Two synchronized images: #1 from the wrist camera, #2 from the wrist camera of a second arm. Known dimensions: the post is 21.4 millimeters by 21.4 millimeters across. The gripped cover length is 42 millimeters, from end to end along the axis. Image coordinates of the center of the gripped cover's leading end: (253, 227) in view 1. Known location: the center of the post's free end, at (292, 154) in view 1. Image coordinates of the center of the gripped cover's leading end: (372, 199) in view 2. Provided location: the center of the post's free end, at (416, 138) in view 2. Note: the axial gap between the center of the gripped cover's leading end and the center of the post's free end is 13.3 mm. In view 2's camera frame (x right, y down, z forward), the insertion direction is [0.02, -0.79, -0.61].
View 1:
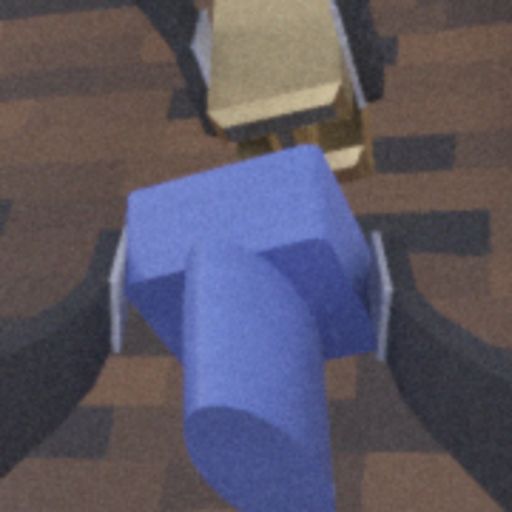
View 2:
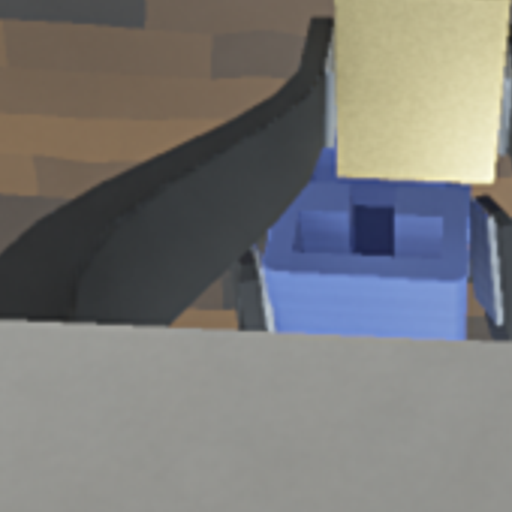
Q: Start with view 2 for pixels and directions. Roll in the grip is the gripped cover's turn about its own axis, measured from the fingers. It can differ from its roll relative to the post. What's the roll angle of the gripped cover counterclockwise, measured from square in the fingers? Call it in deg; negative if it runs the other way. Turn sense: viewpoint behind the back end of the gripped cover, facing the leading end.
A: 21
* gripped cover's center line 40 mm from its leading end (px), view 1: (263, 465)
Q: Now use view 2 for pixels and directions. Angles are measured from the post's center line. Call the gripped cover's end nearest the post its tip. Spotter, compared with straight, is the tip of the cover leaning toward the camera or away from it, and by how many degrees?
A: Toward the camera, 4°
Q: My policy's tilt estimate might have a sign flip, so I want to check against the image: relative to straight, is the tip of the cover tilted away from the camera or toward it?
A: The tip is tilted toward the camera.
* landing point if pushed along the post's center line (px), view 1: (255, 165)
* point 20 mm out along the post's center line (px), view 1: (292, 250)
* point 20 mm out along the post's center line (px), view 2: (412, 233)
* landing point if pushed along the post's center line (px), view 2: (373, 134)
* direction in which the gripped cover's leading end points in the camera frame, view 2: [-0.01, -0.75, -0.66]
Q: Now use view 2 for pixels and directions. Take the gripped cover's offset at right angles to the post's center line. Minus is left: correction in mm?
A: 6 mm
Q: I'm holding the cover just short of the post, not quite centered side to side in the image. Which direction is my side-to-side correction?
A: Rightward.
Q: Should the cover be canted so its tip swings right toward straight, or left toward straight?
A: Right
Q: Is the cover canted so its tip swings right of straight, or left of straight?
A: Left
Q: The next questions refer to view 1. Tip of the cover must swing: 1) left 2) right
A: 2
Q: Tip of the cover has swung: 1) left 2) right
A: 1
